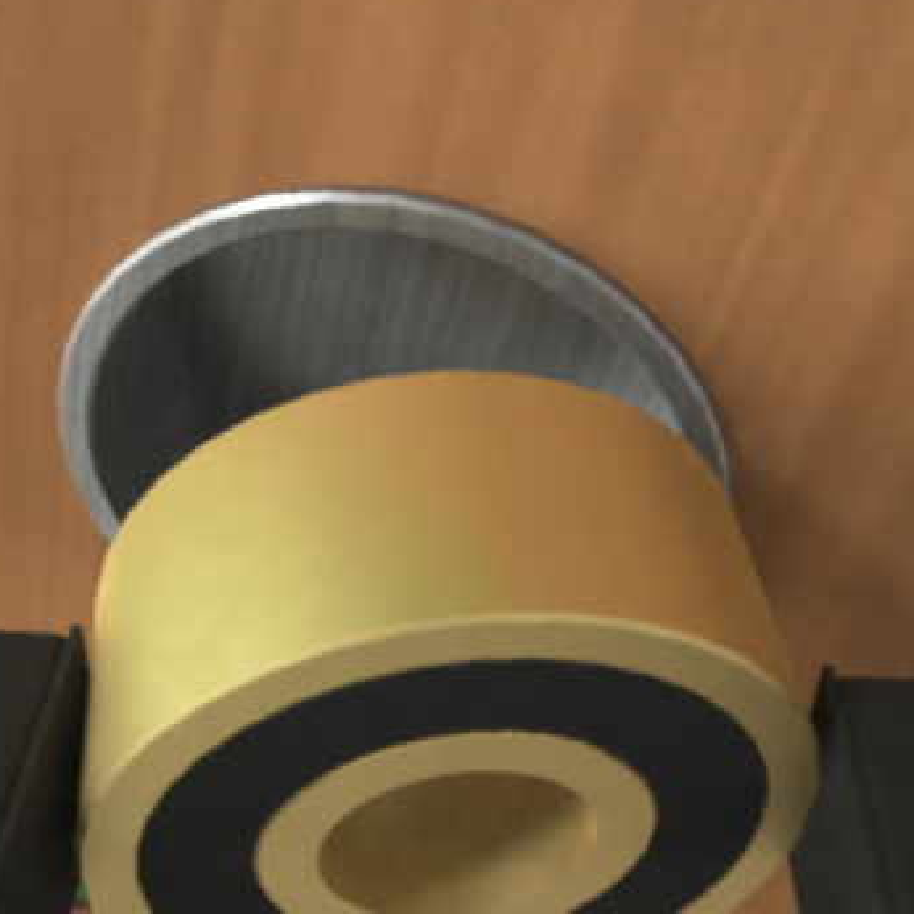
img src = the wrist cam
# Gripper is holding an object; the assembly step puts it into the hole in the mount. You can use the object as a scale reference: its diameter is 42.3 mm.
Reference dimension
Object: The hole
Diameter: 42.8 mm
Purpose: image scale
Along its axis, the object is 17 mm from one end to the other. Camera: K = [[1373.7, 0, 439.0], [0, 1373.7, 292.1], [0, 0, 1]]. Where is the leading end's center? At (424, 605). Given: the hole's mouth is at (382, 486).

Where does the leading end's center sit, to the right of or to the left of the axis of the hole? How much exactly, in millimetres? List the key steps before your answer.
Leading end at (424, 605), hole at (382, 486)
Gap along the axis ≈ 7.9 mm
Pushed straight in, it lands at (445, 520)
Its miss has a component of 69.1 px right
Scale that way ≈ 14.17 px/mm
Offset = 69.1 / 14.17 = 4.9 mm
So: 4.9 mm right

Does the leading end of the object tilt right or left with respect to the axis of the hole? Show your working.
Leading end at (424, 605)
10 mm back along its center line: (443, 738)
If it were straight, that would be at (395, 731)
The difference has a component of 48.9 px right
At about 16.52 px/mm, that's 48.9 / 16.52 = 3.0 mm
Its tail end leans asin(3.0 / 10) = 17° that way, so its leading end points left
So: left

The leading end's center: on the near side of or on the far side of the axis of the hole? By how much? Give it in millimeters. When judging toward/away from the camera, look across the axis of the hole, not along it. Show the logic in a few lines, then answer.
Leading end at (424, 605), hole at (382, 486)
Gap along the axis ≈ 7.9 mm
Pushed straight in, it lands at (445, 520)
Its miss has a component of 16.0 px to the far side
Scale that way ≈ 9.98 px/mm
Offset = 16.0 / 9.98 = 1.6 mm
So: 1.6 mm to the far side

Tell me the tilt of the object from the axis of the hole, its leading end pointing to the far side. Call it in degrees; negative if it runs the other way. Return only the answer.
-1
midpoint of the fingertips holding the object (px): (446, 724)
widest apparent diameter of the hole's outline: 612 px
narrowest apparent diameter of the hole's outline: 435 px
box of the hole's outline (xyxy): [91, 232, 690, 685]
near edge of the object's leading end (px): (494, 372)
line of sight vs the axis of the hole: 46°
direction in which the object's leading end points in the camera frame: [-0.12, -0.64, 0.76]
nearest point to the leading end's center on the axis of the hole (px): (357, 570)
